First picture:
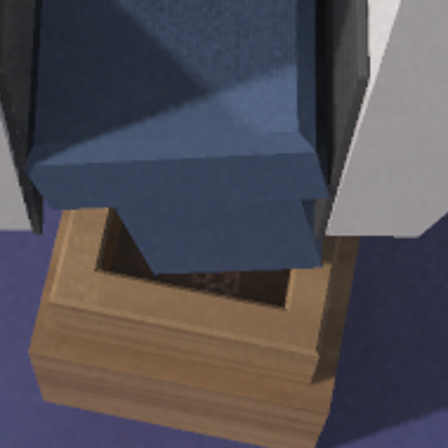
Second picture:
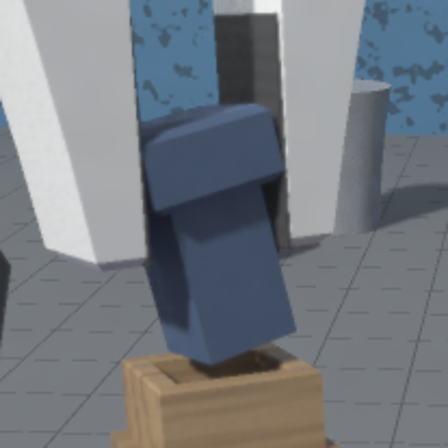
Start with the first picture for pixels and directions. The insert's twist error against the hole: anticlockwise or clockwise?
The twist error is anticlockwise.
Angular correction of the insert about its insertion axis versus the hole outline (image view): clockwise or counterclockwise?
clockwise
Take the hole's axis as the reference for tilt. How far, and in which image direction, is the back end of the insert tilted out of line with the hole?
11° to the left
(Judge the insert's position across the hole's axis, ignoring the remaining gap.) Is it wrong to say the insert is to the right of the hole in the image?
No
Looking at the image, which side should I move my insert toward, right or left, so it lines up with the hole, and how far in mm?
Left, 2 mm
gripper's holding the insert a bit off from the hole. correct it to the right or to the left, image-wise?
to the left
